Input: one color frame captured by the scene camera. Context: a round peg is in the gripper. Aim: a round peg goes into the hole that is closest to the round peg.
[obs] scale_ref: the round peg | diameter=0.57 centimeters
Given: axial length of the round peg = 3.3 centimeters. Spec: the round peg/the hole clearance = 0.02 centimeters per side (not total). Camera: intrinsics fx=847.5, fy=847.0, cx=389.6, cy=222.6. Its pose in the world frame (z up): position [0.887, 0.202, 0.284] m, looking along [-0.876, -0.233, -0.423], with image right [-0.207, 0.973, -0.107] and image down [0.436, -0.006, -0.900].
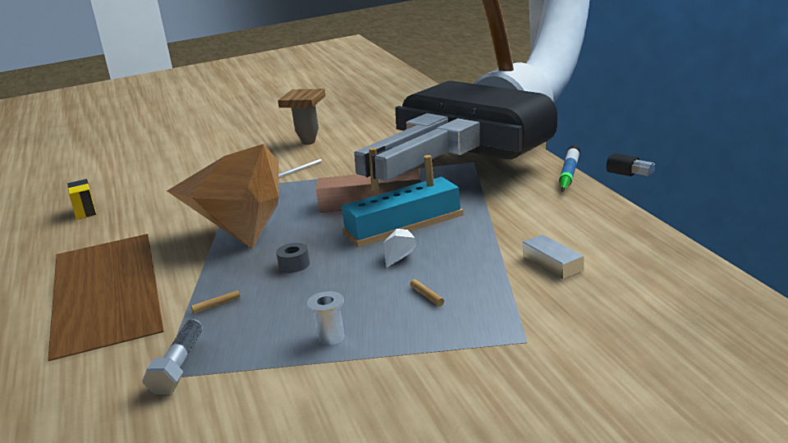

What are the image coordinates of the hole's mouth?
(373, 201)
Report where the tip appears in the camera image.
(375, 189)
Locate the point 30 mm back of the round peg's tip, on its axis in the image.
(372, 152)
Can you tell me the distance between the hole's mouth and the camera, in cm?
65.4 cm
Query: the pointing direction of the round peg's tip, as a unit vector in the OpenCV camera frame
[0.05, 0.92, 0.39]
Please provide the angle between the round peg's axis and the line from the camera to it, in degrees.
69°
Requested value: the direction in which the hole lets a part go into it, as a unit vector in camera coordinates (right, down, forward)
[0.11, 0.90, 0.42]
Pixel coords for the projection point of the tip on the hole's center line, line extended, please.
(372, 191)
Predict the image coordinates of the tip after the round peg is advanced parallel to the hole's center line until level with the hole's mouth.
(376, 200)
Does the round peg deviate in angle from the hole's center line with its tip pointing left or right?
left
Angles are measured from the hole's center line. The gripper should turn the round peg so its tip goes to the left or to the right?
So the tip goes to the right.
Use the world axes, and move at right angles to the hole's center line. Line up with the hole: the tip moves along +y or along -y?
-y
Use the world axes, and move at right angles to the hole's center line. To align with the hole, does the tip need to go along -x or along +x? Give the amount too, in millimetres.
+x, 2.5 mm
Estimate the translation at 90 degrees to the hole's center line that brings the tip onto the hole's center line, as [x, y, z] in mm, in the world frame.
[2.5, -1.3, 0.0]
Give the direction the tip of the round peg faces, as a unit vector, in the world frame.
[0.04, -0.05, -1.00]
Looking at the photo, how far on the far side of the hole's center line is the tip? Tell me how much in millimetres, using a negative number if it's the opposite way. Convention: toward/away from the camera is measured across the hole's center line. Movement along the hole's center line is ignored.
2.1
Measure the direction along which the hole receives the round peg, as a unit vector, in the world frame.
[0.00, 0.00, -1.00]
